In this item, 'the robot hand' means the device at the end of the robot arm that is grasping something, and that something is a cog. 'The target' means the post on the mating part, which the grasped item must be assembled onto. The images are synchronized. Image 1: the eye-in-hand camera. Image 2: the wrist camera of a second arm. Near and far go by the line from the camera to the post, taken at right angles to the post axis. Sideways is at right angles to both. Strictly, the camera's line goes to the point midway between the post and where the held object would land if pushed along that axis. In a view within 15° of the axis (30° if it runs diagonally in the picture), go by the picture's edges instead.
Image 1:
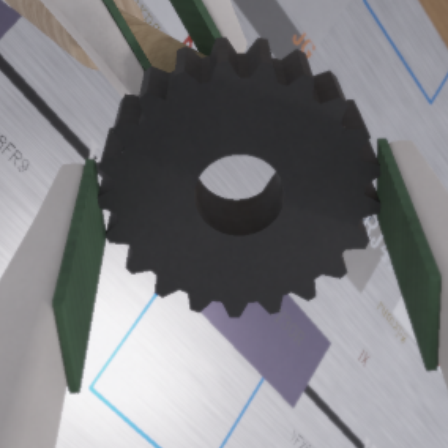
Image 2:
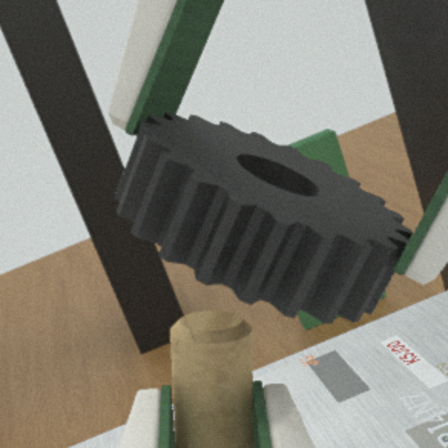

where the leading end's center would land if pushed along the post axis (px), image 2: (247, 313)
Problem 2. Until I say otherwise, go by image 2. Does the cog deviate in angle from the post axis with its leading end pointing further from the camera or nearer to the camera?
further
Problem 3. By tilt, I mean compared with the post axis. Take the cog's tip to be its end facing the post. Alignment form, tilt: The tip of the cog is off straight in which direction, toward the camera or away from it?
The tip is off straight by 7.7° away from the camera.
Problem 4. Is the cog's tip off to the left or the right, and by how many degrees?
The left, 23.7°
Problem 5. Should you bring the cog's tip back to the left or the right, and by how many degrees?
The right, 23.7°
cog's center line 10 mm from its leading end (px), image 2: (275, 182)
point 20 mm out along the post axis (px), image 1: (289, 148)
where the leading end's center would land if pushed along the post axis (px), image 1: (208, 141)
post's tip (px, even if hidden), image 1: (229, 109)
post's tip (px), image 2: (210, 320)
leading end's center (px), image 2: (246, 244)
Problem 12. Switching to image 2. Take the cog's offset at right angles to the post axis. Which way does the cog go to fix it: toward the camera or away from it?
Toward the camera, 3 mm.
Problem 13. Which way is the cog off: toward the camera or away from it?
Away from the camera, 3 mm.
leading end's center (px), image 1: (237, 162)
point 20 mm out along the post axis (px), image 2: (206, 183)
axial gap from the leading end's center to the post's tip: 10 mm
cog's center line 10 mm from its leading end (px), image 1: (239, 192)
